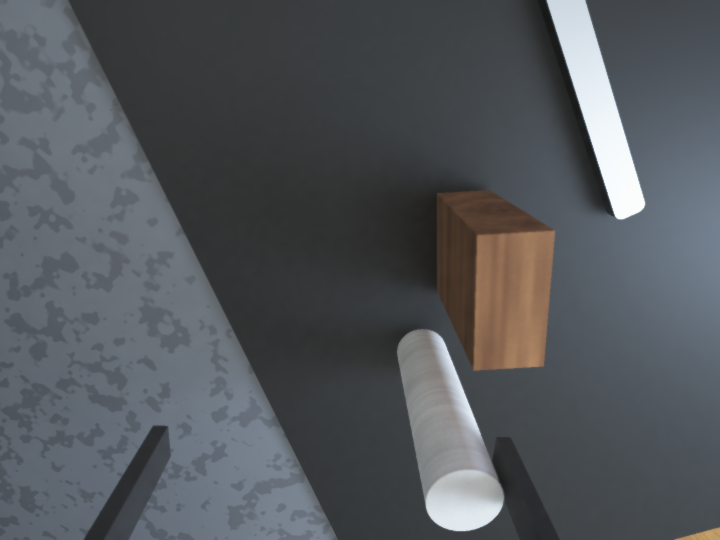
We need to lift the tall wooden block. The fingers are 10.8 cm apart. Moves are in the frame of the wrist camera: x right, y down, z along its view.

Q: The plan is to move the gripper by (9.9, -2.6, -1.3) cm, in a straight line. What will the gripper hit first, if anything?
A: Nothing
